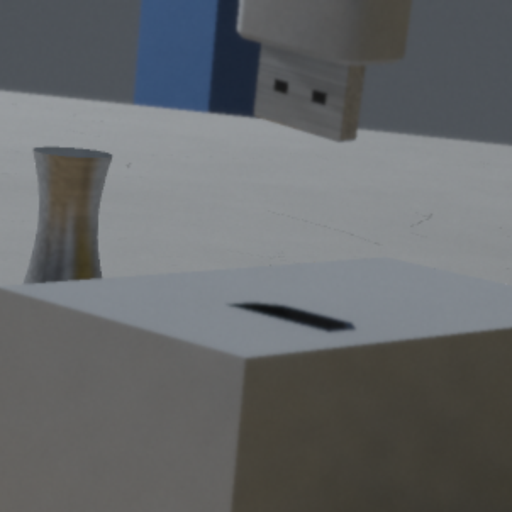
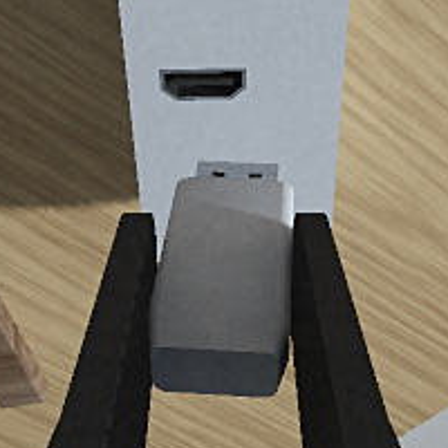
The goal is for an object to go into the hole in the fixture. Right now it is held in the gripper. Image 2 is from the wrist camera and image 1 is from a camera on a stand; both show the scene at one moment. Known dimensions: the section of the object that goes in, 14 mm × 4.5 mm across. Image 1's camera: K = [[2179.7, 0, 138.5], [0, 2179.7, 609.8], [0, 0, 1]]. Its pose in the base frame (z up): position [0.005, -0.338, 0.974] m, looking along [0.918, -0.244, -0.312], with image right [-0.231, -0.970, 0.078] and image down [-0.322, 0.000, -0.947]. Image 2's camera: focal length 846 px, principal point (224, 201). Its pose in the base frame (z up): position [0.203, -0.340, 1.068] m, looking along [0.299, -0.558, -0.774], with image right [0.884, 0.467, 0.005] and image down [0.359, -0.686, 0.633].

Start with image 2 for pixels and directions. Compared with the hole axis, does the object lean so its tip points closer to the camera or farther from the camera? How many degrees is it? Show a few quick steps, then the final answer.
Tip at (238, 172)
30 mm back along its center line: (224, 285)
If it were straight, that would be at (241, 294)
The difference has a component of 8.8 px closer to the camera
At about 4.8 px/mm, that's 8.8 / 4.8 = 1.8 mm
Its rear end leans asin(1.8 / 30) = 3° that way, so its tip points farther from the camera
Answer: 3° farther

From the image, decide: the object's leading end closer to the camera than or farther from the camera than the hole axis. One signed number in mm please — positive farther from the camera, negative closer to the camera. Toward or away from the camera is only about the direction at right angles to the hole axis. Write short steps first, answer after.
Image 2: tip at (238, 172), hole at (203, 84)
Image 1: tip at (309, 128), hole at (297, 316)
Let g be the gap along the axis, d the offset away from image 2's camera, and s the offset to the right in image 2
s ≈ 6.4 mm
In image 2 it looks 15.1 mm out along the axis: 0.52 g + 0.85 d - 0.03 s = 15.1
In image 1 it looks 21.4 mm out along the axis: 0.98 g + 0.13 d + 0.12 s = 21.4
Solving: g = 20.3 mm, d = 5.6 mm
Answer: 5.6

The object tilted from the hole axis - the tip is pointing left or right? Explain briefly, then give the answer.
Tip at (238, 172)
30 mm back along its center line: (224, 285)
If it were straight, that would be at (241, 294)
The difference has a component of 17.1 px left
At about 6.78 px/mm, that's 17.1 / 6.78 = 2.5 mm
Its rear end leans asin(2.5 / 30) = 5° that way, so its tip points right
Answer: right
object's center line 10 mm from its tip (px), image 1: (320, 39)
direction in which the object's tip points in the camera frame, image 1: [-0.09, 0.91, 0.41]
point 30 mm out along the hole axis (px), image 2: (200, 181)
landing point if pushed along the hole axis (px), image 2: (236, 109)
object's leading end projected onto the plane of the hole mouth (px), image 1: (291, 303)
